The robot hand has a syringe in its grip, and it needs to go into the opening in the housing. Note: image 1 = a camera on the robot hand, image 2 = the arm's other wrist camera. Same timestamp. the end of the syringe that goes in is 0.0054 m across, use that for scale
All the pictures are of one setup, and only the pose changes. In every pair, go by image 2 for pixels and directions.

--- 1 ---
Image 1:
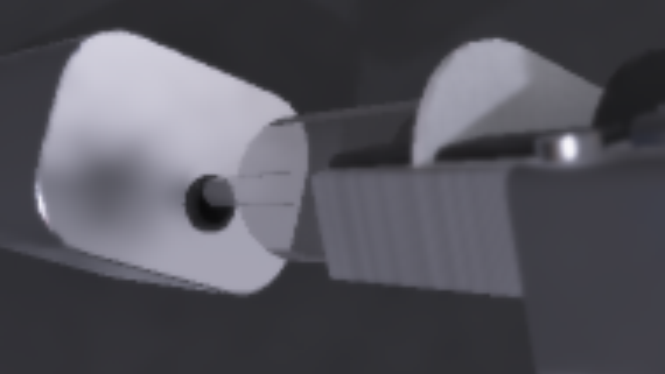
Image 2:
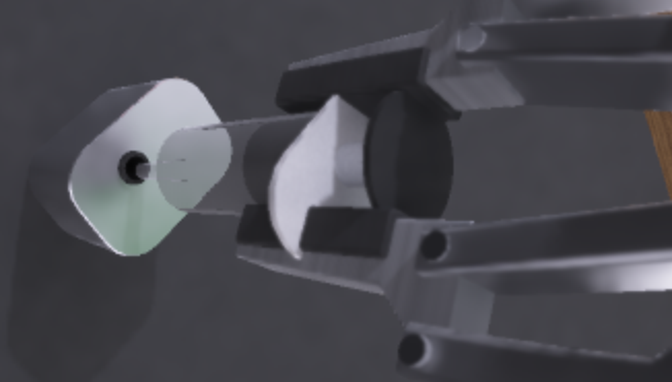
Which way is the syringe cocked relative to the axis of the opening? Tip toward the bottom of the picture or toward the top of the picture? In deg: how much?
4° down

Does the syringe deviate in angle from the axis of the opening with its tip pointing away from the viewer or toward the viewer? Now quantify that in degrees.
4° toward

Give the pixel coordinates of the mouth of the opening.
(135, 168)

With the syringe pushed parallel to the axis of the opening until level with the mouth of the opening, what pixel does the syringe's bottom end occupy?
(141, 171)

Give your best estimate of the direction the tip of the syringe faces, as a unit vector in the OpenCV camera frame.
[-0.73, 0.03, 0.68]

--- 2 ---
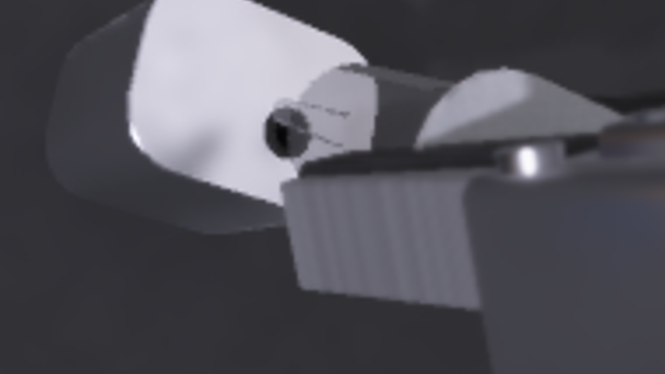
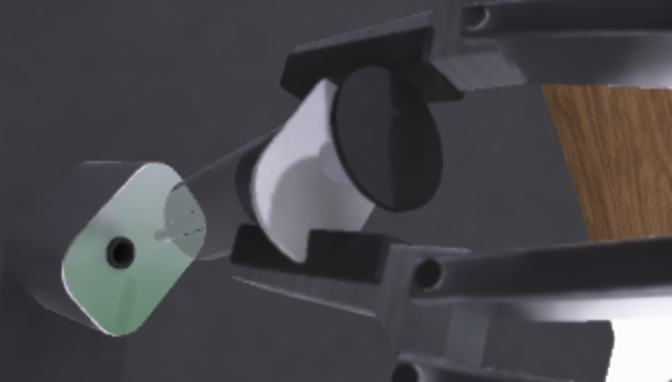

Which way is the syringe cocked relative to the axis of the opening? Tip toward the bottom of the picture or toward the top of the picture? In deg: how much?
13° down

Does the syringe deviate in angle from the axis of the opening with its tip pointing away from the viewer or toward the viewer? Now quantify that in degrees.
14° away

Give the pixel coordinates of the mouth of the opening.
(122, 253)

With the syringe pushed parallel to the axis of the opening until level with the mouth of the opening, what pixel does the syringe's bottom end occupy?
(139, 232)

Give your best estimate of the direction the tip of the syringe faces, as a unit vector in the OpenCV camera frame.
[-0.63, 0.27, 0.73]

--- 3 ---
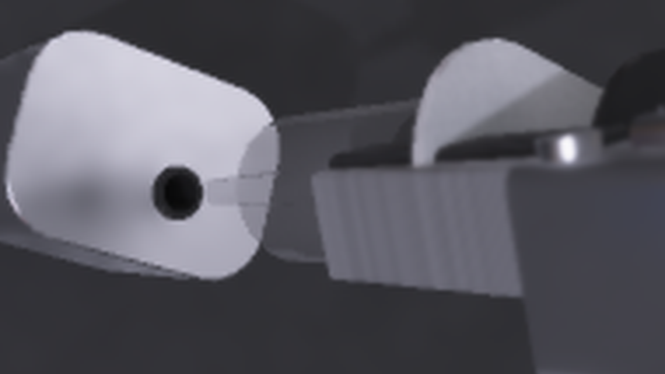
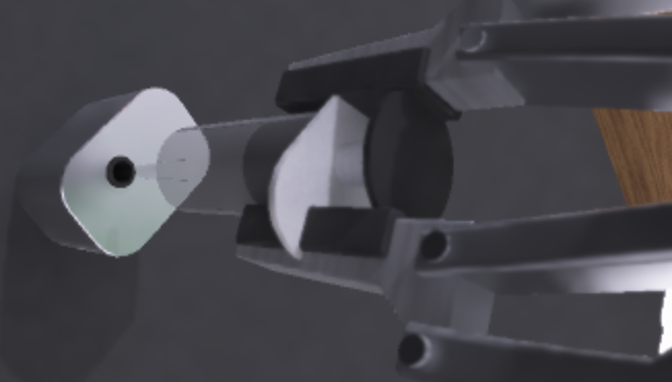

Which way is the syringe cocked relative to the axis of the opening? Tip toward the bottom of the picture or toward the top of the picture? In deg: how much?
0°

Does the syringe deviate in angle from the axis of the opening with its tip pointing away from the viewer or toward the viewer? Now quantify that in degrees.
0°

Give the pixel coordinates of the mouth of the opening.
(122, 172)

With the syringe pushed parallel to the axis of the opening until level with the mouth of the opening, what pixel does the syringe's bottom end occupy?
(122, 172)

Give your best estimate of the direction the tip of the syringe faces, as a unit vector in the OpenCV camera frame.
[-0.73, 0.03, 0.68]
